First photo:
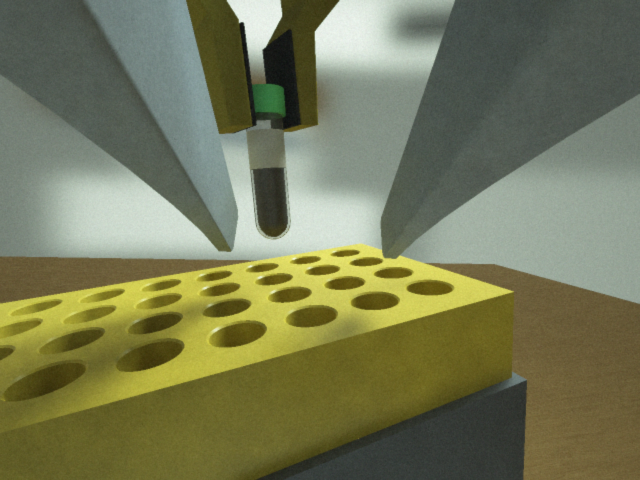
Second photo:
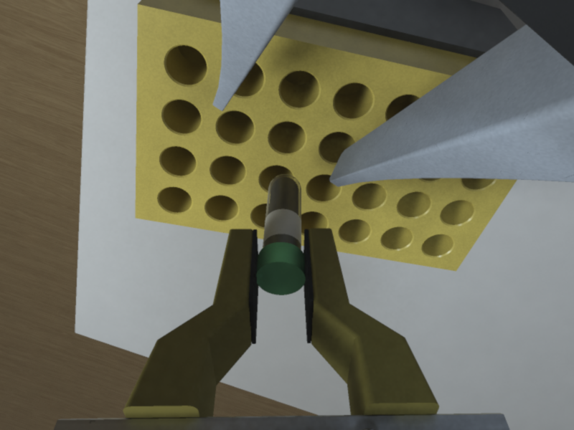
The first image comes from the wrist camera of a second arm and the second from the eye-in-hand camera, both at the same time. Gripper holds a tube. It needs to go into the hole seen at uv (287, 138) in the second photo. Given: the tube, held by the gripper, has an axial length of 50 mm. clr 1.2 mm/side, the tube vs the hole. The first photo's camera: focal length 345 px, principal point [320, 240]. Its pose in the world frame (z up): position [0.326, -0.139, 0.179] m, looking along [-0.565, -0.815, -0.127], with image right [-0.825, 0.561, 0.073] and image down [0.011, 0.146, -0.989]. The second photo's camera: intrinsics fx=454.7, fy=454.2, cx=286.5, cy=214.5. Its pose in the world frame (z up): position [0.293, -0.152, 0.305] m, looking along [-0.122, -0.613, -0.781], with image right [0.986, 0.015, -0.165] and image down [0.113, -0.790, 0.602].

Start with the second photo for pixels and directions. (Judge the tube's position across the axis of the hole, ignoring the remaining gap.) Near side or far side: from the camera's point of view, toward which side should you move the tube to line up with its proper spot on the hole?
Near side

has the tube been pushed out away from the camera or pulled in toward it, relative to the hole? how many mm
pushed out away from the camera, 8 mm

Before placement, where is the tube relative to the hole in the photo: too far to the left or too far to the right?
It's too far to the left.

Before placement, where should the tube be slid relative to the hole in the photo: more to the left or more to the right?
It should be slid more to the right.

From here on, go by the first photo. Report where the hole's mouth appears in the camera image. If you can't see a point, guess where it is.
[289, 294]

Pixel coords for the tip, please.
[274, 238]

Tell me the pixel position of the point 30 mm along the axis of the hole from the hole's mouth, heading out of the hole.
[280, 206]

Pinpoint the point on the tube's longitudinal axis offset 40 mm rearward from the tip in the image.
[263, 120]

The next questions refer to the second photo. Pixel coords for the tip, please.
[285, 181]

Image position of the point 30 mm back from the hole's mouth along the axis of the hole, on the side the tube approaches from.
[287, 182]

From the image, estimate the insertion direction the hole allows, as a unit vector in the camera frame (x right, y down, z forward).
[0.01, -0.64, 0.77]

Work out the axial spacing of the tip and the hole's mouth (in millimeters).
18 mm

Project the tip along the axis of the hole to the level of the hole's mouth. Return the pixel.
[285, 155]

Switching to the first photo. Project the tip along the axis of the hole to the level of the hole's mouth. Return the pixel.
[280, 288]
